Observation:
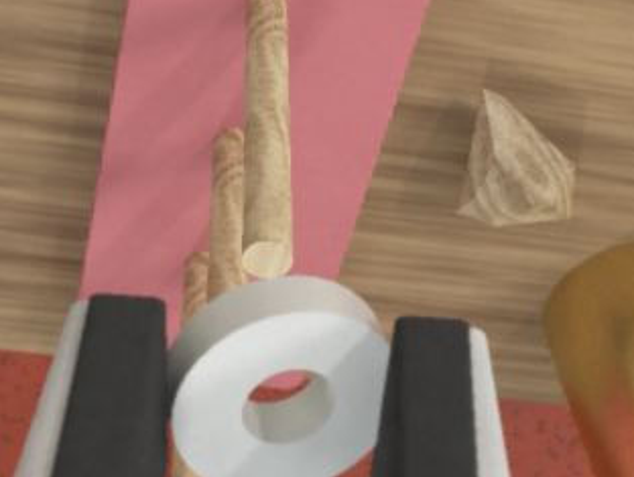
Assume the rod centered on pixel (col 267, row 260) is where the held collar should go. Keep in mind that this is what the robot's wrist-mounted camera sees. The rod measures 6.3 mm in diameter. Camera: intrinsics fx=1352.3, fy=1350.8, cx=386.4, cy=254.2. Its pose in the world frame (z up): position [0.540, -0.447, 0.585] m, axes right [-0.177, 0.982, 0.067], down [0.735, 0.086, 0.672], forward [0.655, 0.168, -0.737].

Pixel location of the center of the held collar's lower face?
(274, 367)
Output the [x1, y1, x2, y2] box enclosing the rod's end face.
[241, 241, 292, 278]
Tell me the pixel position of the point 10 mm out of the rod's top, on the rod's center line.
(267, 316)
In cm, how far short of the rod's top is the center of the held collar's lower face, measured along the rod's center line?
3.2 cm
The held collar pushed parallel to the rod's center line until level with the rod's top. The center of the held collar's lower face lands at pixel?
(272, 164)
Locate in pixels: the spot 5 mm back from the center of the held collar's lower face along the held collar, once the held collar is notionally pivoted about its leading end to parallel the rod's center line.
(274, 404)
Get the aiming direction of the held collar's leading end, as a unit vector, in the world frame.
[0.16, -0.21, -0.97]
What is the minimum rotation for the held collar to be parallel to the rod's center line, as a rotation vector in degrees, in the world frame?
[12, 9, 0]
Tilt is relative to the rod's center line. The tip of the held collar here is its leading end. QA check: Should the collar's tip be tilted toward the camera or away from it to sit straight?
The tip should be tilted 8° toward the camera.
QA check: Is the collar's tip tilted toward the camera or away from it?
The tip is tilted 8° away from the camera.
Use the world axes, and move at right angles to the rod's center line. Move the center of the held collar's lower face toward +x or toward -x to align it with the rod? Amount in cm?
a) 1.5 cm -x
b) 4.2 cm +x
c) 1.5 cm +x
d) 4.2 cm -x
c
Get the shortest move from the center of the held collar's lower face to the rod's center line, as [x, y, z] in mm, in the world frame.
[15.2, 1.2, 0.0]
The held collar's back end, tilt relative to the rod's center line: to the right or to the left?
right
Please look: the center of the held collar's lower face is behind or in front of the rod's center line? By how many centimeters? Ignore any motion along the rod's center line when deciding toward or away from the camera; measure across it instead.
in front, 1.5 cm
